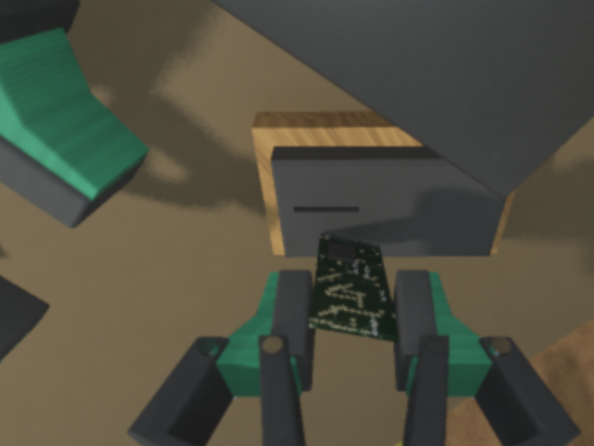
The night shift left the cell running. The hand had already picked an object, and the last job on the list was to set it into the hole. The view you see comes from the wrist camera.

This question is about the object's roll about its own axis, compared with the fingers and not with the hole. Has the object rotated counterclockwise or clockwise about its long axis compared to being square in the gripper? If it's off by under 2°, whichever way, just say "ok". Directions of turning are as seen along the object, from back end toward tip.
Clockwise
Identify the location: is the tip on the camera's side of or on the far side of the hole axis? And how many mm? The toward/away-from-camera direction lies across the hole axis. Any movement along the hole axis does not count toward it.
Far side, 12.8 mm
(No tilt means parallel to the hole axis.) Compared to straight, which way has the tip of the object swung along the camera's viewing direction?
Away from the camera
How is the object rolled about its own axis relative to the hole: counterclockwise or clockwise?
Clockwise
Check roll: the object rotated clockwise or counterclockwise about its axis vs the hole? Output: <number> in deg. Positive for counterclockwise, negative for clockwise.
-13.1
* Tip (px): [349, 240]
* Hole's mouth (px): [326, 209]
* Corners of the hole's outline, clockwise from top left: [293, 206], [359, 206], [359, 211], [294, 212]
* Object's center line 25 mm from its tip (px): [351, 267]
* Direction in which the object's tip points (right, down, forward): [-0.03, -0.45, 0.89]
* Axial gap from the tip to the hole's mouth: 2.1 mm
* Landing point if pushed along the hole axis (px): [349, 237]
